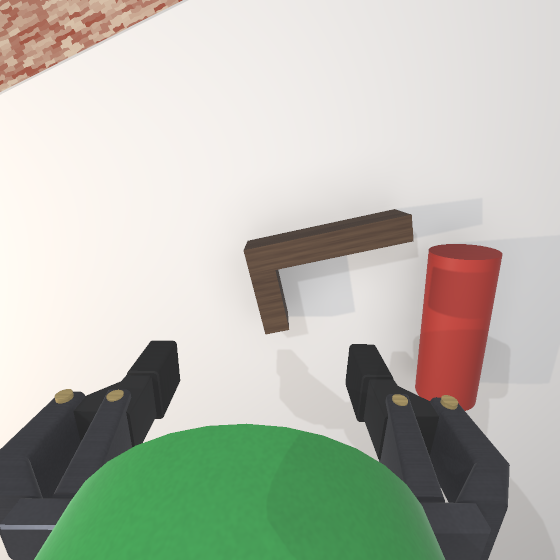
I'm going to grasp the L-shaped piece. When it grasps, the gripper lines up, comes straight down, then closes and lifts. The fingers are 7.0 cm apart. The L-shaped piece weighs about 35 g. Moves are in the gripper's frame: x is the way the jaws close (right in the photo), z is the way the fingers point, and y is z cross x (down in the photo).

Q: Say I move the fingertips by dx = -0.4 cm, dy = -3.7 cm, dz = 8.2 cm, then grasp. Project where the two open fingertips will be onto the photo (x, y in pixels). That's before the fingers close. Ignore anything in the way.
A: [206, 234] and [318, 236]

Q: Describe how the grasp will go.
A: A finger hits the L-shaped piece on the way in.

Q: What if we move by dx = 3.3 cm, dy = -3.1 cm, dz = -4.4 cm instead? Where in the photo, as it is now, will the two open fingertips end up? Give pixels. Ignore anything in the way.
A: [248, 362] and [524, 367]

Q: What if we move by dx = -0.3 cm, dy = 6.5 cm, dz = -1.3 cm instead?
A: [174, 504] and [331, 506]

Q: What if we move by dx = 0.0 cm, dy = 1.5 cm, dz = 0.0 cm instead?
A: [181, 392] and [343, 394]

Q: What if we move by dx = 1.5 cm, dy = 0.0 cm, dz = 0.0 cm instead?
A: [214, 362] and [382, 365]
